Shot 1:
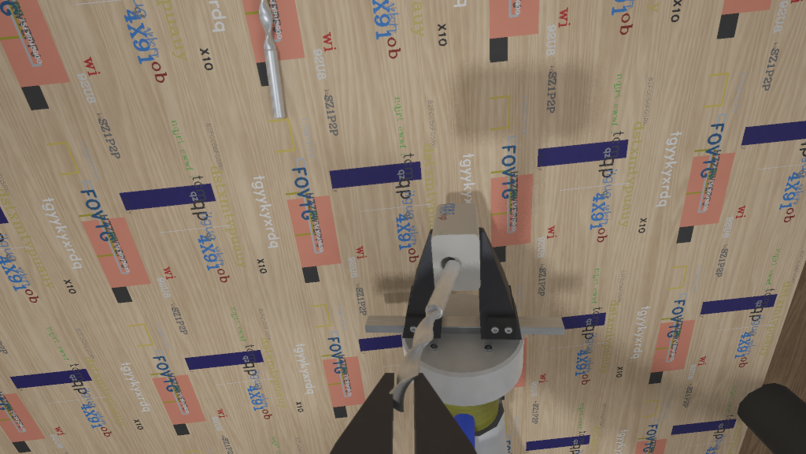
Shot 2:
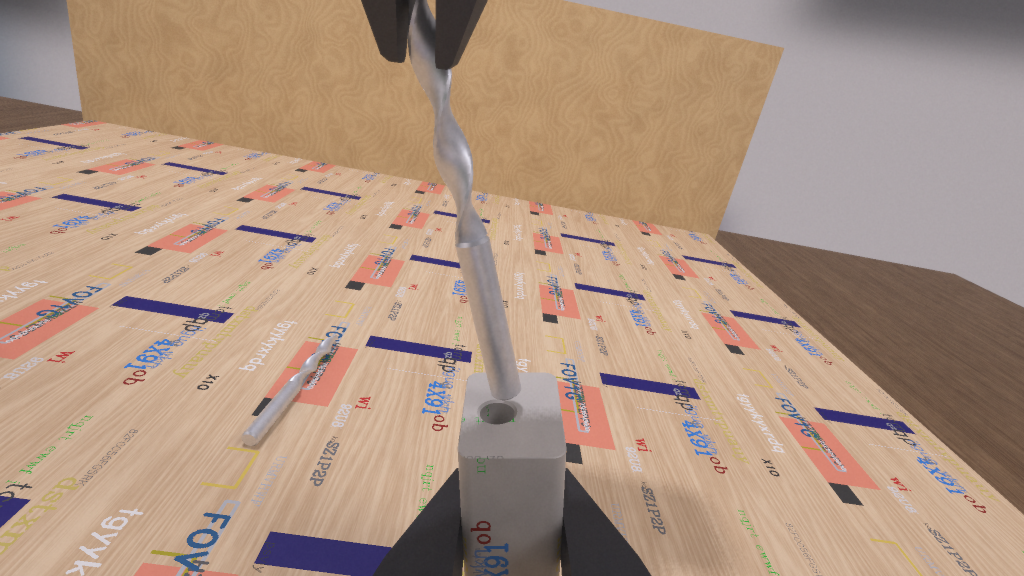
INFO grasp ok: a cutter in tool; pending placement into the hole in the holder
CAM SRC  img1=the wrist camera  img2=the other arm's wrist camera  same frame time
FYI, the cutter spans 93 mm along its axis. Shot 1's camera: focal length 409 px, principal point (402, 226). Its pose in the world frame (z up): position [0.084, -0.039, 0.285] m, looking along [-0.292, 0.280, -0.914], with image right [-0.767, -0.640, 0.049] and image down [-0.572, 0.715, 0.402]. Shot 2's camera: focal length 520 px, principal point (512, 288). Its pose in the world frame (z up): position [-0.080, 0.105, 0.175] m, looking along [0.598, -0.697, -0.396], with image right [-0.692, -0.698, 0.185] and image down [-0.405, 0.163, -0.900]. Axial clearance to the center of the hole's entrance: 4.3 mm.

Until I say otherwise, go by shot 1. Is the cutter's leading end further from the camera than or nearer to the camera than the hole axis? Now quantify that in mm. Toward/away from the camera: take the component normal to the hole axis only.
2.2 mm nearer
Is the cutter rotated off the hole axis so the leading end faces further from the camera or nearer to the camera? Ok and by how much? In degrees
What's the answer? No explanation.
1° nearer
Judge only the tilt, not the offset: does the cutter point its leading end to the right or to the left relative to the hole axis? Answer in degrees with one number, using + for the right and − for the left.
11
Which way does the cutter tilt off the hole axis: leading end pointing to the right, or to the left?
right
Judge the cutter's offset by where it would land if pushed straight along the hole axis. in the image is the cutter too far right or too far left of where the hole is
too far right
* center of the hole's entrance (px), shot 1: (449, 264)
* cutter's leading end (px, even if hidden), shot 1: (453, 265)
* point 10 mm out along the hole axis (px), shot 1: (448, 274)
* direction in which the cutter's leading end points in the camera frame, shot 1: [0.31, -0.41, 0.85]
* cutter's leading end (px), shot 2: (506, 392)
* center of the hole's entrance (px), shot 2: (497, 411)
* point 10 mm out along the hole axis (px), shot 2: (496, 378)
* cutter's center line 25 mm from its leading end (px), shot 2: (486, 305)
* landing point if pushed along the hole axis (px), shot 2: (506, 406)
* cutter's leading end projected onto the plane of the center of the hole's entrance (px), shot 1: (453, 261)
